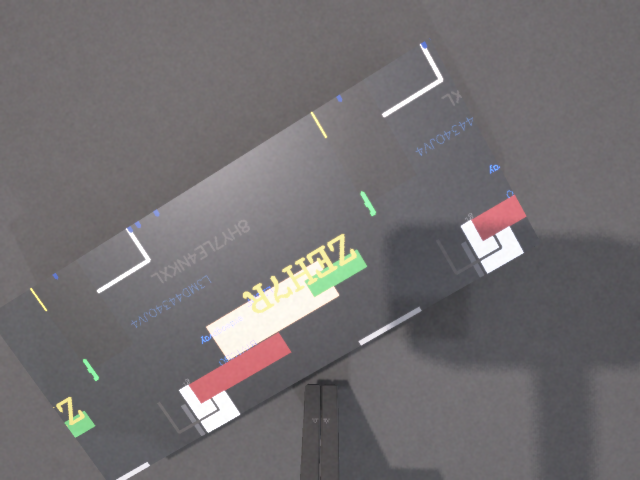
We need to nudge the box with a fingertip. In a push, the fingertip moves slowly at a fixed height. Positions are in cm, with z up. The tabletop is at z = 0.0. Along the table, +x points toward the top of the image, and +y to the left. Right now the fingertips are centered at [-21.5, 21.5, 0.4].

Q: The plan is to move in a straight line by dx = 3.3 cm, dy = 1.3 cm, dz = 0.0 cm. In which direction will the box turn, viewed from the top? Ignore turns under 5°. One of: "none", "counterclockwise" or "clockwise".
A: none

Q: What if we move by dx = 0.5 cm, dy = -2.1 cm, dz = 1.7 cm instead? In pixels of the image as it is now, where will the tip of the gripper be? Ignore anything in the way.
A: [403, 414]

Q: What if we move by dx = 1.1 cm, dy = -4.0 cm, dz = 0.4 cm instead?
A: [461, 370]

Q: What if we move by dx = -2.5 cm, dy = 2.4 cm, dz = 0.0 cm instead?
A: [245, 473]
